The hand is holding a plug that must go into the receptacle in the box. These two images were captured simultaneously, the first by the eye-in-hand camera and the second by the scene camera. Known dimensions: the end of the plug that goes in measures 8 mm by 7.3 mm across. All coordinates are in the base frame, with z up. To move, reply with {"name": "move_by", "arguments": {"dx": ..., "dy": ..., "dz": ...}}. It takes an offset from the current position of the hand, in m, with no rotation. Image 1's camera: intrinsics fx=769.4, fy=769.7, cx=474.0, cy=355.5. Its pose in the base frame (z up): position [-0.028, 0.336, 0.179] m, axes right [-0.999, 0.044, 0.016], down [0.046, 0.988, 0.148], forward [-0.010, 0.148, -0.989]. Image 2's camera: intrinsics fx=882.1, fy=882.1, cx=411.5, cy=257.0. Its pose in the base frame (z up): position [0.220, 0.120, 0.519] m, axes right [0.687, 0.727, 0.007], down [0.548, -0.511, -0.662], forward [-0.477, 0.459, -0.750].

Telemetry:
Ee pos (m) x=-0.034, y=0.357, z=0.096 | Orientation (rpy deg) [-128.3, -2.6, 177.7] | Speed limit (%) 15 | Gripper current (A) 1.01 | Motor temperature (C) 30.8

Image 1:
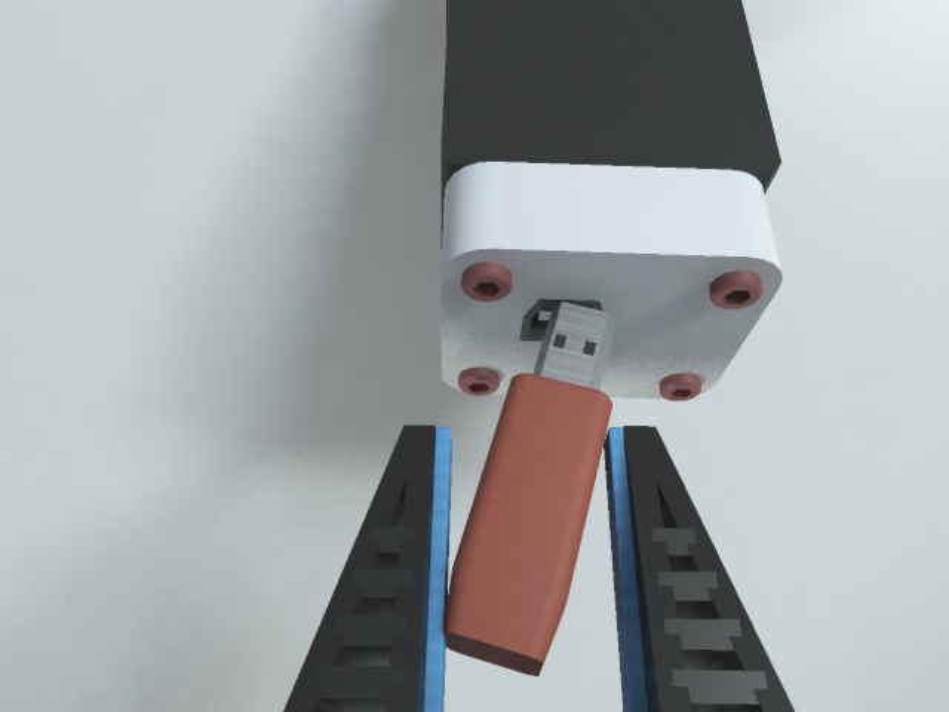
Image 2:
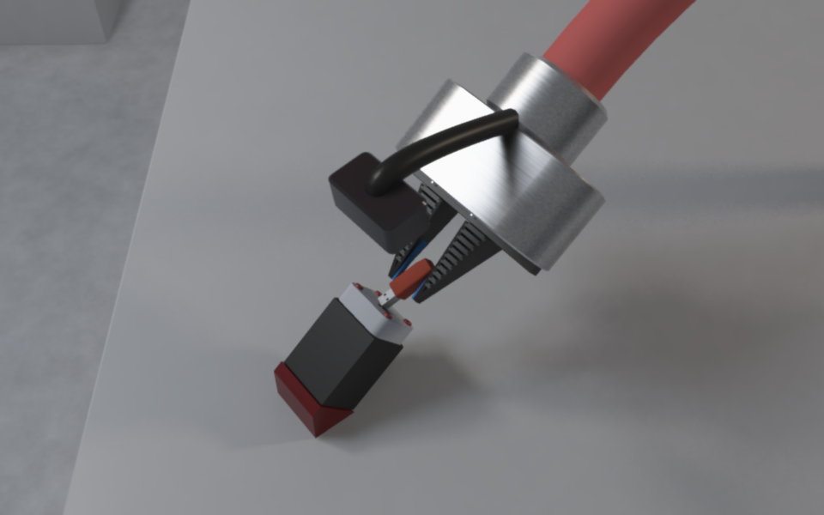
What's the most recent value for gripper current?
1.01 A

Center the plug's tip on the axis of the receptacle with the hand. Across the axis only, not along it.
{"name": "move_by", "arguments": {"dx": 0.002, "dy": 0.002, "dz": -0.003}}
